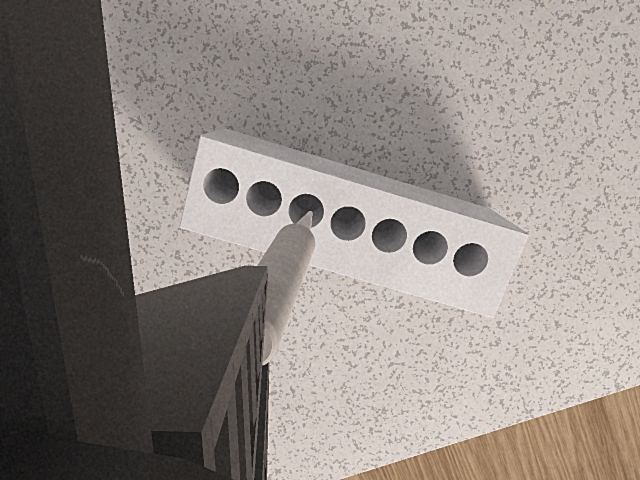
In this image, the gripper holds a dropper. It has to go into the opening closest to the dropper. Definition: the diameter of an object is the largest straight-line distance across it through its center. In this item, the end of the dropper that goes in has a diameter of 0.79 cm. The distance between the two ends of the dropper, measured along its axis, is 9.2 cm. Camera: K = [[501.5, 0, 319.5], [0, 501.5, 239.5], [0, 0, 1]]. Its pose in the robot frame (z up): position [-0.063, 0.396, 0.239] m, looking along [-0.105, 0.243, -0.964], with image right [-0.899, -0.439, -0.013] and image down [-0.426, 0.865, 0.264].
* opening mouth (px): [306, 211]
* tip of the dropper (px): [310, 213]
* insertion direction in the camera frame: [0.01, -0.26, 0.96]
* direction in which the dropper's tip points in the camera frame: [0.11, -0.31, 0.95]
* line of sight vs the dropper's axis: 17 degrees
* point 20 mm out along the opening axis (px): [303, 223]

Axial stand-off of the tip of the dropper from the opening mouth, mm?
Unclear from nearly end-on: roughly 0 to 18 mm. A side view would settle it.
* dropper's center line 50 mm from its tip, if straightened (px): [304, 253]
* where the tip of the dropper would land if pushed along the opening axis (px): [311, 205]

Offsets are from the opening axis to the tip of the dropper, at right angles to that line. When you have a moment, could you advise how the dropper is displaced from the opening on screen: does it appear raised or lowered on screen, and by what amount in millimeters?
Raised, 2 mm

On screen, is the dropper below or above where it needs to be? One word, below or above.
above

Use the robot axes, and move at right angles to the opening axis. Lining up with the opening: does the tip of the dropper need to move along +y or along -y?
+y

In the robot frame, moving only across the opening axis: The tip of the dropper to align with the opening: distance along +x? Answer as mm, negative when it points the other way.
1

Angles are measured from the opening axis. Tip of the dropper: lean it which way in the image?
Left

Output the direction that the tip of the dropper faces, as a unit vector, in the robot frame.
[-0.07, -0.08, -0.99]

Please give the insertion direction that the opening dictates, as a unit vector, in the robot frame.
[0.00, 0.00, -1.00]

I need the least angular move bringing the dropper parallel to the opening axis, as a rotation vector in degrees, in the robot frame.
[5, -4, 0]

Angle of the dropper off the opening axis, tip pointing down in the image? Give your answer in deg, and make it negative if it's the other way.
-3
